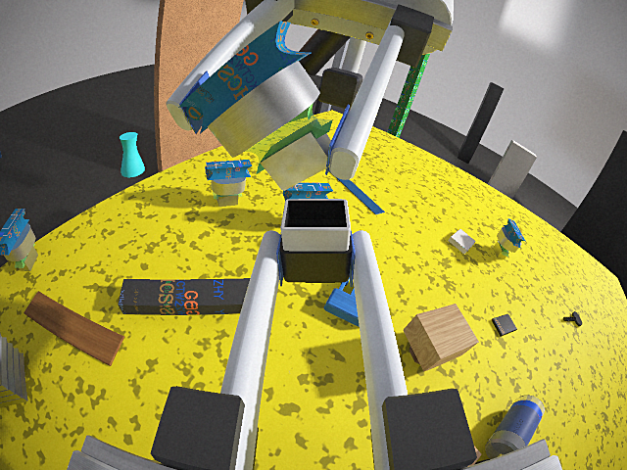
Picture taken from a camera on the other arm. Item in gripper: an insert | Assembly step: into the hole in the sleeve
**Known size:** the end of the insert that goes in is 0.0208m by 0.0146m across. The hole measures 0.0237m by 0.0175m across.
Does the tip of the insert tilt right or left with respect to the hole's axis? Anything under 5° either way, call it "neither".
Right
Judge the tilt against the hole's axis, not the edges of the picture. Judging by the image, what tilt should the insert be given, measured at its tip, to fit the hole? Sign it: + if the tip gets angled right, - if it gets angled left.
-32°
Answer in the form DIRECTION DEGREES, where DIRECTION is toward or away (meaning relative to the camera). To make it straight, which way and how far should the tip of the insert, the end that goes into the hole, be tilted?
away 7
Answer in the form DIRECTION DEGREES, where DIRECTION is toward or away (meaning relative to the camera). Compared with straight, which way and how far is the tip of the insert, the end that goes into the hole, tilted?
toward 7
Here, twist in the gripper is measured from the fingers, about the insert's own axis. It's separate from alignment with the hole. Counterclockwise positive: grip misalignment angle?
+13°
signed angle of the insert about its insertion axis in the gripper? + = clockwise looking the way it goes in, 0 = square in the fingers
-13°
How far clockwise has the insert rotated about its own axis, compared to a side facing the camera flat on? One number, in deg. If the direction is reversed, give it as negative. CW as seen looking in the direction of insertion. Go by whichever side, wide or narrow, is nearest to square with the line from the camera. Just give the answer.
+23
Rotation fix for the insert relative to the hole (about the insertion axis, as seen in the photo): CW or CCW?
CCW
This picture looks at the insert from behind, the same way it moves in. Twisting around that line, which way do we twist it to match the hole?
Counterclockwise.
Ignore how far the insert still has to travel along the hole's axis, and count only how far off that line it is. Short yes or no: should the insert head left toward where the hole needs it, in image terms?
No
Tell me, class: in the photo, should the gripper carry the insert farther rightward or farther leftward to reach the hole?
It should carry it farther rightward.
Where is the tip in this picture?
(310, 169)
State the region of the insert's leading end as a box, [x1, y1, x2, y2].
[284, 149, 335, 190]
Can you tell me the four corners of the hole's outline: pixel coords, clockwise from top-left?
(288, 200), (344, 200), (347, 227), (284, 227)
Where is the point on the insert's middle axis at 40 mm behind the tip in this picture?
(242, 78)
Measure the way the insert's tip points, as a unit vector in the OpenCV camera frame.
[0.54, 0.68, 0.49]
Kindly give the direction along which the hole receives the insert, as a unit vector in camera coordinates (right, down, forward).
[0.00, 0.75, 0.67]
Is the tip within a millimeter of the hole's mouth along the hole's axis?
No
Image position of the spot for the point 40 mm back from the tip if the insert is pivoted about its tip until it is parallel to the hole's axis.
(308, 56)
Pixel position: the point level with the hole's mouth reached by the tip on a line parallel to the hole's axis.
(311, 212)
